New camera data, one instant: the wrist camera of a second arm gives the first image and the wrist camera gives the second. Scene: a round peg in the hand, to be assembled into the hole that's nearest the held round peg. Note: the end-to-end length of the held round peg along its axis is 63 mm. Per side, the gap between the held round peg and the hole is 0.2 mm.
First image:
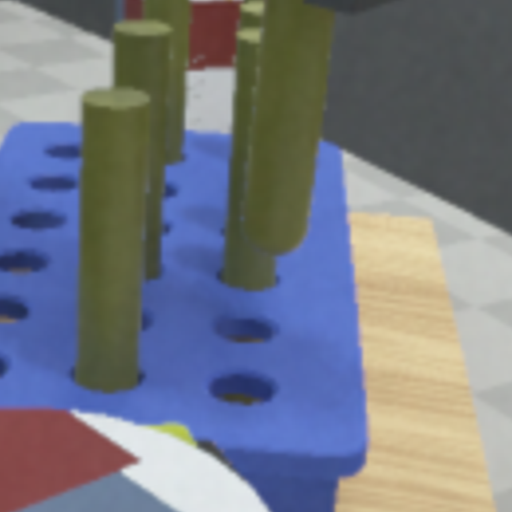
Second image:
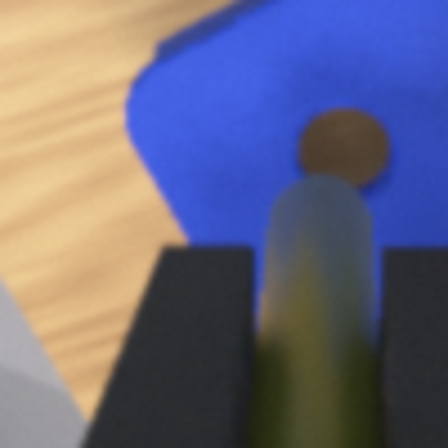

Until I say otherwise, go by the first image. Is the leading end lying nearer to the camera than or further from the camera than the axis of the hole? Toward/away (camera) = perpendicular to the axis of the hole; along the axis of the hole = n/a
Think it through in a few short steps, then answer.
The first image: leading end at [271, 253], hole at [241, 386]
The second image: leading end at [320, 212], hole at [344, 154]
Let g be the gap along the axis, d the offset away from the first image's camera, and s the offset to the right in the first image
s ≈ 2.5 mm
In the first image it looks 17.2 mm out along the axis: 0.88 g + 0.47 d = 17.2
In the second image it looks 4.5 mm out along the axis: 0.25 g + 0.92 d + 0.3 s = 4.5
Solving: g = 20.3 mm, d = -1.4 mm
Final answer: Nearer
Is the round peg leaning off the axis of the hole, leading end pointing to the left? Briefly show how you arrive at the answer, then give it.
Leading end at [271, 253]
30 mm back along its center line: [297, 26]
If it were straight, that would be at [288, 25]
The difference has a component of 8.5 px to the right
At about 8.37 px/mm, that's 8.5 / 8.37 = 1.0 mm
Its back end leans asin(1.0 / 30) = 2° that way, so its leading end points to the left
Final answer: Yes
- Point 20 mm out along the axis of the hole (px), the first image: [252, 249]
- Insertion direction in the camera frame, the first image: [-0.01, 0.85, 0.53]
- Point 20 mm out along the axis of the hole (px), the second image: [354, 213]
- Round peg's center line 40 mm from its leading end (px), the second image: [316, 379]
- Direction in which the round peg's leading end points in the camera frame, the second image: [0.04, -0.24, 0.97]
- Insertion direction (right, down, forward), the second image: [0.01, -0.24, 0.97]
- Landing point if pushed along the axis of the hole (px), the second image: [313, 152]
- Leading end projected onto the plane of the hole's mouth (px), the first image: [258, 393]
